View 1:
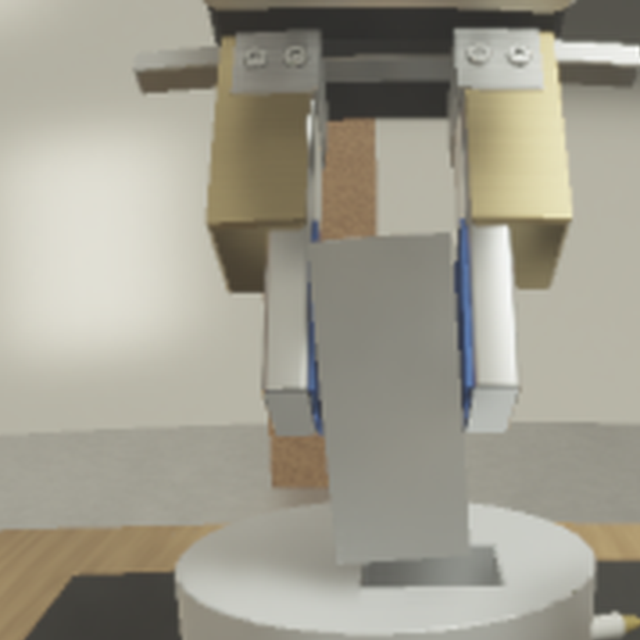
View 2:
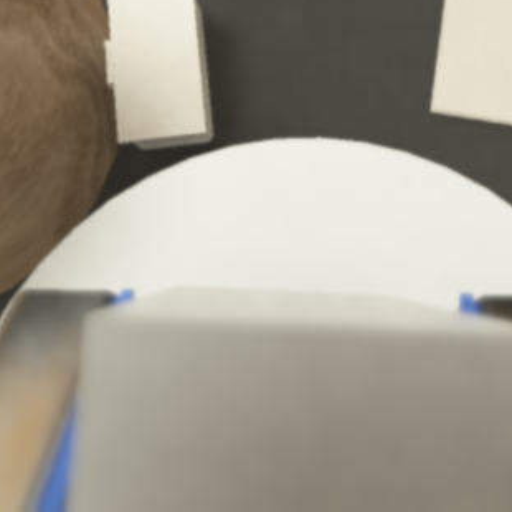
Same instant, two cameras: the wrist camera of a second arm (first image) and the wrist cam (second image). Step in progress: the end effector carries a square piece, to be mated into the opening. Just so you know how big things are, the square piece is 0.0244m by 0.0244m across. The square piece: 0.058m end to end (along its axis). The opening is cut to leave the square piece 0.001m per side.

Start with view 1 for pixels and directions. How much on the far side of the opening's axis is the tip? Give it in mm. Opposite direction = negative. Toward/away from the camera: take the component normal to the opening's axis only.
-4.7

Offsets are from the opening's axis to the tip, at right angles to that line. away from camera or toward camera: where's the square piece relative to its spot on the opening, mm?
toward camera, 4.7 mm
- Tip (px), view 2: (275, 401)
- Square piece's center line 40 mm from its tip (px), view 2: (297, 495)
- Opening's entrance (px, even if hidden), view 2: (231, 432)
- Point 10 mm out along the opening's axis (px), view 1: (431, 515)
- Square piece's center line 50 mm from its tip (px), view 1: (384, 279)
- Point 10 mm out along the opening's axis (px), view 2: (224, 450)
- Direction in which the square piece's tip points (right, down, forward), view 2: [-0.08, 0.22, 0.97]

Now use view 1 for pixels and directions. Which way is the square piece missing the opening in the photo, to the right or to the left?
It's missing it to the left.
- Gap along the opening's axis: 6.4 mm
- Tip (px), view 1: (404, 539)
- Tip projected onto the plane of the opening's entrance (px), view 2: (277, 392)
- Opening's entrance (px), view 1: (431, 563)

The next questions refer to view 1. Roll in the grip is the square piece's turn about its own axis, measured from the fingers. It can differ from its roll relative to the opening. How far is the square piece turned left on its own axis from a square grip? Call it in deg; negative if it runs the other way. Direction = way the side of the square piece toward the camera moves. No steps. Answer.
2
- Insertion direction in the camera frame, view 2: [-0.02, 0.22, 0.97]
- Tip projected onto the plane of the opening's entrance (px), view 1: (405, 571)

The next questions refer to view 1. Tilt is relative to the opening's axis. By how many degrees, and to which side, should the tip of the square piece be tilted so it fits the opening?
4° to the left

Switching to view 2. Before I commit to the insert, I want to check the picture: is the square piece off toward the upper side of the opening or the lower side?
It's off toward the upper side in the picture.

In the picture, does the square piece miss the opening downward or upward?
It misses upward in the picture.
